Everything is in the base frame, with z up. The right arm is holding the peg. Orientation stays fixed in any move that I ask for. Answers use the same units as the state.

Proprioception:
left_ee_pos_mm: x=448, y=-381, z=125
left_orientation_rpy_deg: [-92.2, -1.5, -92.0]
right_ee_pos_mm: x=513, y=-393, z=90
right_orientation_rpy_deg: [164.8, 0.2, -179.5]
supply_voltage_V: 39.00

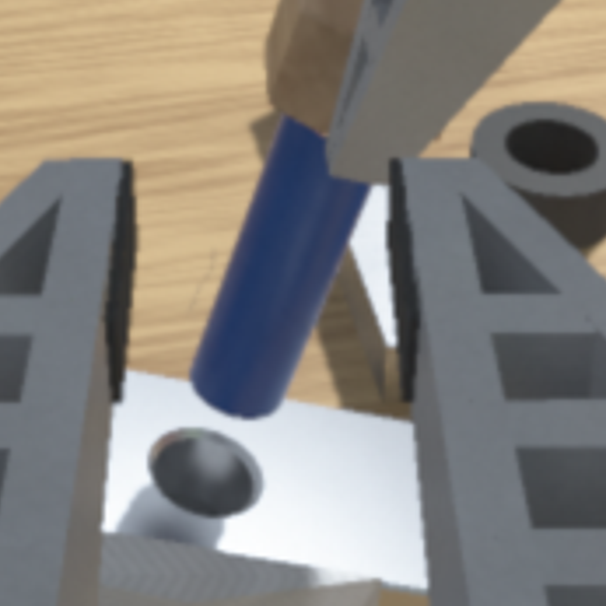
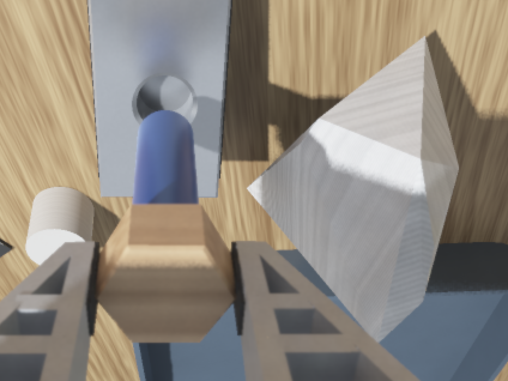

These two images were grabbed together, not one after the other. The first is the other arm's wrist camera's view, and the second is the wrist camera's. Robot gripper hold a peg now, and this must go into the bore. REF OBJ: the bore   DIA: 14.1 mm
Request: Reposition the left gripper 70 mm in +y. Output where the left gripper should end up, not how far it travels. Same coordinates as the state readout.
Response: x=448, y=-311, z=125
